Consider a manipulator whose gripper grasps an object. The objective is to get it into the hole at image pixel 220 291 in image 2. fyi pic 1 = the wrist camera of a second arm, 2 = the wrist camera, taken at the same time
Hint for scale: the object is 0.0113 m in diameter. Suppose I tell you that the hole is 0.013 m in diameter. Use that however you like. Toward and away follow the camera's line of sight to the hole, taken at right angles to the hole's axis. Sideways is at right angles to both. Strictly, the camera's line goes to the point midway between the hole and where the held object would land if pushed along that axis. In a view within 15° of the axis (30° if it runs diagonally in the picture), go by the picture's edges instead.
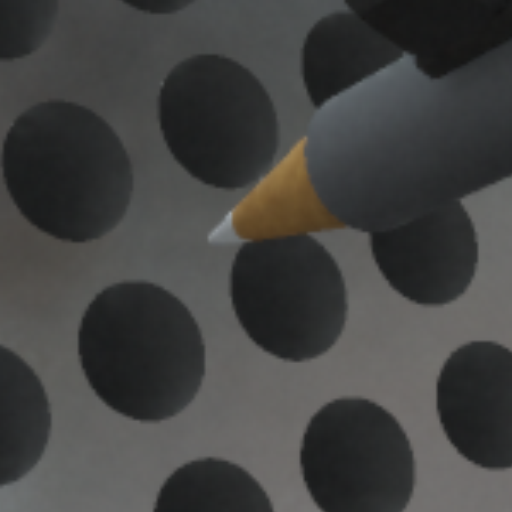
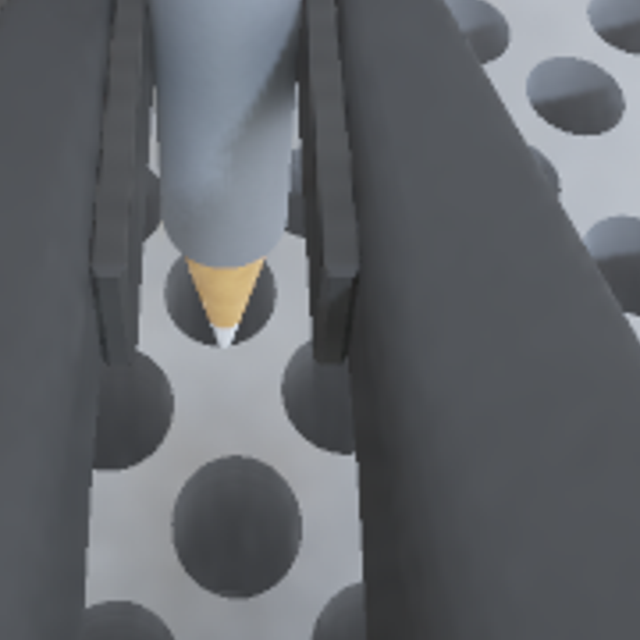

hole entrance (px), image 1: (142, 351)
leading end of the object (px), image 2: (224, 342)
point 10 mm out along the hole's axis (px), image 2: (220, 246)
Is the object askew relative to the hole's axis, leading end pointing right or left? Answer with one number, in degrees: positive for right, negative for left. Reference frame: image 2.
0
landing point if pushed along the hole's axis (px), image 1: (174, 261)
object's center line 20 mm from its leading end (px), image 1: (335, 177)
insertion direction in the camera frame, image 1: [-0.49, 0.13, 0.86]
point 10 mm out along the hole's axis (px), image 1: (196, 324)
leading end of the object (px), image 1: (214, 239)
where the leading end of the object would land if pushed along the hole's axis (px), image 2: (224, 373)
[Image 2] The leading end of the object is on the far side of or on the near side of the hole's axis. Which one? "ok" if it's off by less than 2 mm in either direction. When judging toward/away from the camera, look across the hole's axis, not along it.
near side
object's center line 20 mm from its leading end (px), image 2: (224, 238)
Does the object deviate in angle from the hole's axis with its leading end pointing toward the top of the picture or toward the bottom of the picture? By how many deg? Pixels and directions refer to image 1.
1° up
